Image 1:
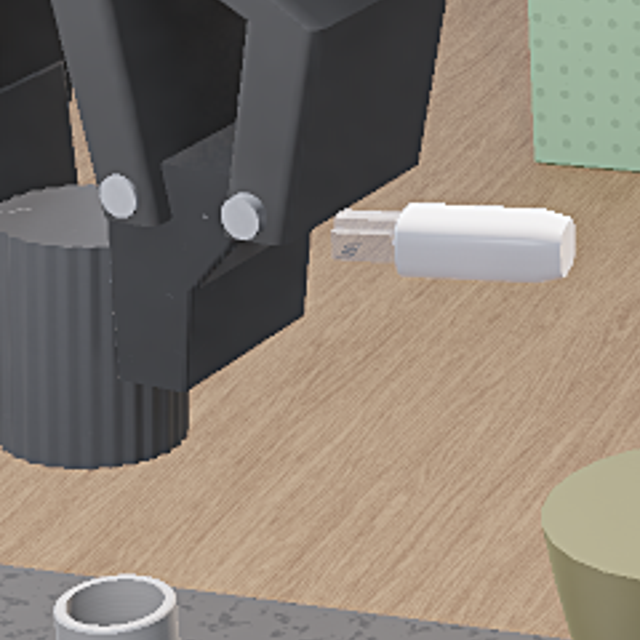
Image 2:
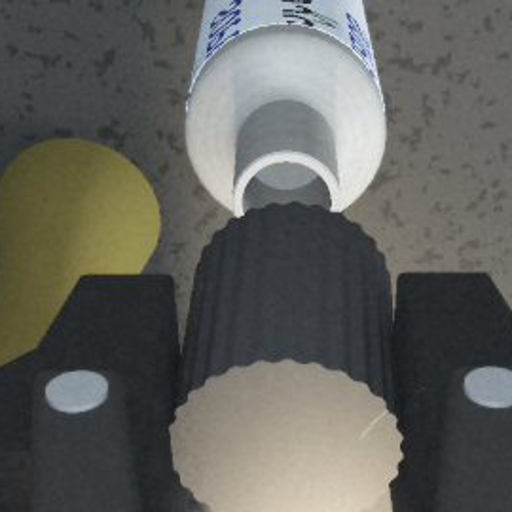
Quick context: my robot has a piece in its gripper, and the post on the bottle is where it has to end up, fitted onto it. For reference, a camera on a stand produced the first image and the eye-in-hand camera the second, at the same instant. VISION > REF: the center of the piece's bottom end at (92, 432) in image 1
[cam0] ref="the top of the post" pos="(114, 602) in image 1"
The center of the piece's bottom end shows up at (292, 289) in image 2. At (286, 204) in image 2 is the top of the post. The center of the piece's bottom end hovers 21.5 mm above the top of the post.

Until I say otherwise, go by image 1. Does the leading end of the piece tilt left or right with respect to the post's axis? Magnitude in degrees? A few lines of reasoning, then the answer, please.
Leading end at (92, 432)
20 mm back along its center line: (90, 263)
If it were straight, that would be at (76, 266)
The difference has a component of 14.1 px right
At about 9.4 px/mm, that's 14.1 / 9.4 = 1.5 mm
Its back end leans asin(1.5 / 20) = 4° that way, so its leading end points left
Final answer: left, 4°
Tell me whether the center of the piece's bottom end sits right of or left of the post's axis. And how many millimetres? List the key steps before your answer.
Leading end at (92, 432), post at (114, 602)
Gap along the axis ≈ 21.5 mm
Pushed straight on, it lands at (108, 603)
Its miss has a component of 6.6 px left
Scale that way ≈ 9.06 px/mm
Offset = 6.6 / 9.06 = 0.7 mm
Final answer: left, 0.7 mm
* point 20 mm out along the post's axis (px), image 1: (100, 442)
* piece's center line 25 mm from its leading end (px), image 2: (285, 448)
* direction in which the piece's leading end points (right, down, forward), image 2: [0.01, -0.69, 0.72]
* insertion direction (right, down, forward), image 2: [-0.03, -0.64, 0.77]
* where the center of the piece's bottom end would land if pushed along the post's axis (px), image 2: (290, 200)
